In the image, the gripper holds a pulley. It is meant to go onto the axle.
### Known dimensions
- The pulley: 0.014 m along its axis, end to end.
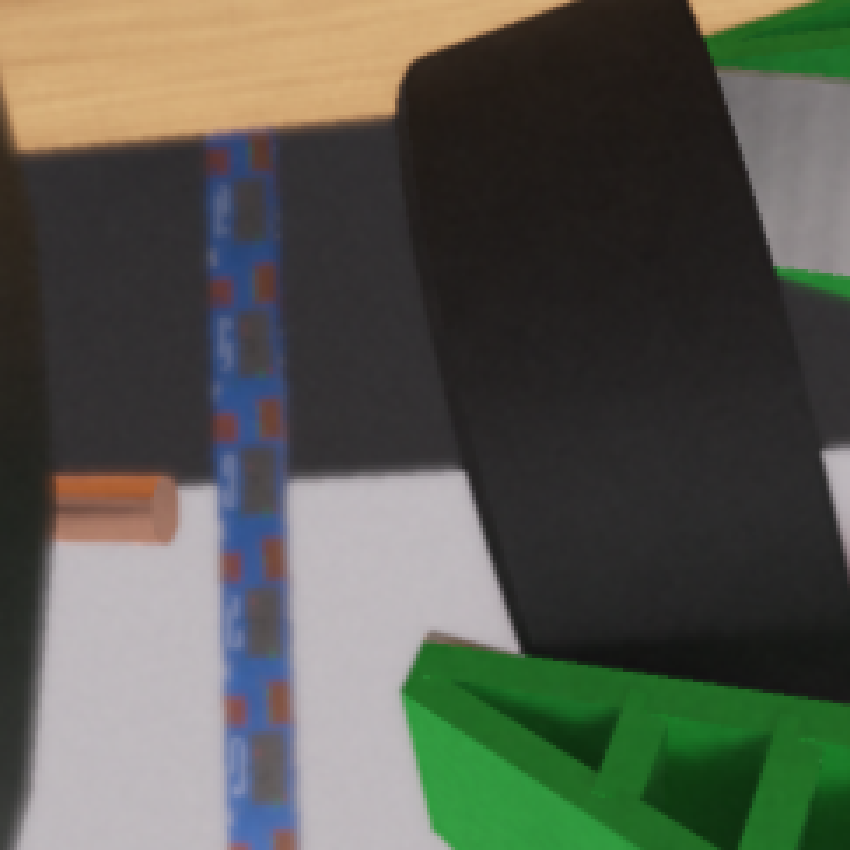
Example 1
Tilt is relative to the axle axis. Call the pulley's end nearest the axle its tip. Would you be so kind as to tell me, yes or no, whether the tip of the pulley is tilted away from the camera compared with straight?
No
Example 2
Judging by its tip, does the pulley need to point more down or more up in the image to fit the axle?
up
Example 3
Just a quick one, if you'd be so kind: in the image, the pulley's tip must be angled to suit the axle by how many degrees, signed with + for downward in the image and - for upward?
-15°
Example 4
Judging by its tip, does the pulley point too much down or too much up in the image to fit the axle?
down
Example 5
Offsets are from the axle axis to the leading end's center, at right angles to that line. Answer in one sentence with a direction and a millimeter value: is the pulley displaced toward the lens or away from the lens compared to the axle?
It is displaced 6 mm toward the lens.
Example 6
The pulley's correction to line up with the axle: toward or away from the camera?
Away
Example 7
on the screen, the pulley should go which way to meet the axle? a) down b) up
a
